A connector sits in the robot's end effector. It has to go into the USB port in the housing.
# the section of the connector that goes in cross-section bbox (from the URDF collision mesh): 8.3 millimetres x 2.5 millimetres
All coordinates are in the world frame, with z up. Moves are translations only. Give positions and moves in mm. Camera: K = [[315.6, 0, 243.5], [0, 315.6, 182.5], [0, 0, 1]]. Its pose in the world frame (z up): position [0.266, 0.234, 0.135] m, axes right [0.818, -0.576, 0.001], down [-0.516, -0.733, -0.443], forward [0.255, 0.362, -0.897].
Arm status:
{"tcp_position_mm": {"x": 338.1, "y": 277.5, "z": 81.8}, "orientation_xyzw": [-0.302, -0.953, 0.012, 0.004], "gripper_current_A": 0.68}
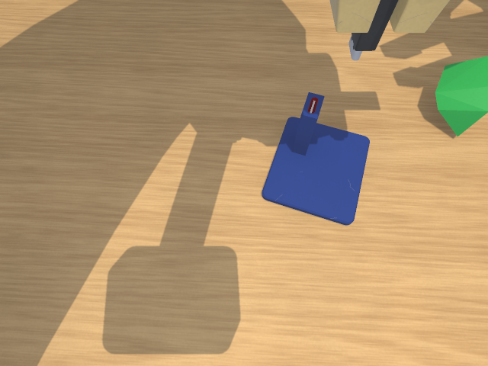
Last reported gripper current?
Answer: 0.68 A

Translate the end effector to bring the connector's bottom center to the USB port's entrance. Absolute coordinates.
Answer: {"x": 337.3, "y": 286.0, "z": 48.7}
